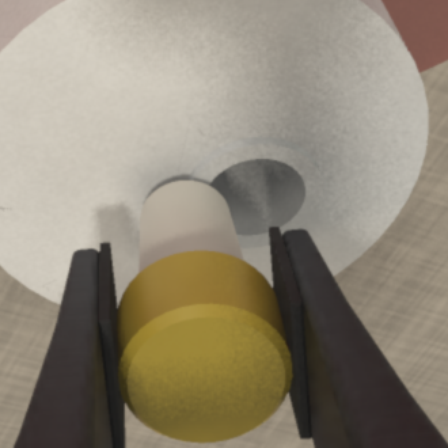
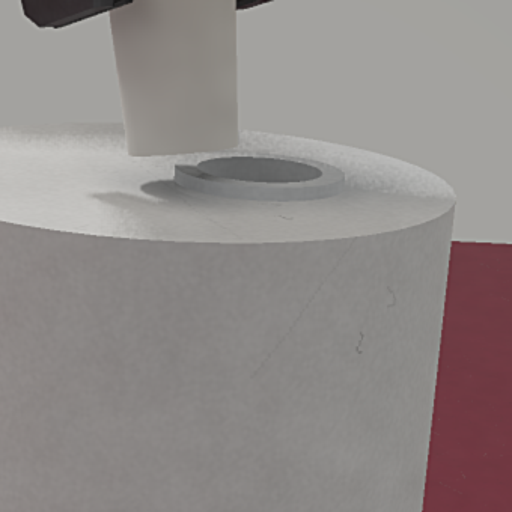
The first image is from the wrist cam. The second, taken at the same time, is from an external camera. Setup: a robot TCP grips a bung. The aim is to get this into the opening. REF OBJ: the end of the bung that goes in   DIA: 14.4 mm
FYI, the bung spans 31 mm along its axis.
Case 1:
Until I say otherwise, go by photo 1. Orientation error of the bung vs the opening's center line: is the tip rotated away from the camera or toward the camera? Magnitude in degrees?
Away, 10°

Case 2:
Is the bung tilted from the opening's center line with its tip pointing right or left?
Right
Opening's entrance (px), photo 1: (254, 198)
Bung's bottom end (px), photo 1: (185, 218)
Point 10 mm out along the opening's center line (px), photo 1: (269, 250)
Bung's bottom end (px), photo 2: (183, 150)
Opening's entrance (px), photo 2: (259, 169)
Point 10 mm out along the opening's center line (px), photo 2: (266, 84)
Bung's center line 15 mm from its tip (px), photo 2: (173, 17)
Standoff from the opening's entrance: 2.7 mm
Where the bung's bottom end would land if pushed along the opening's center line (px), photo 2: (181, 174)
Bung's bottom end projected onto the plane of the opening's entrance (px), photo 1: (182, 205)
